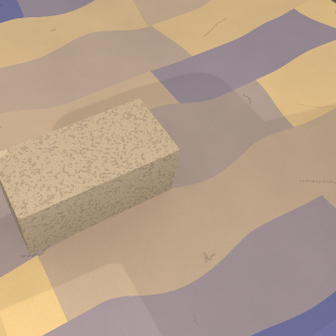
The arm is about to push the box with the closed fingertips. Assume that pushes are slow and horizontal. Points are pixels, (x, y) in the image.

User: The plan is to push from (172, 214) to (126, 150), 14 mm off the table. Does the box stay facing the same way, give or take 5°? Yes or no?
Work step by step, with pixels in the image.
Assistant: In the image, it goes mostly up.
The center of mass is at (87, 173).
The push's line passes right of the center of mass.
Pushing up, right of the center of mass, turns it counterclockwise.
Answer: No
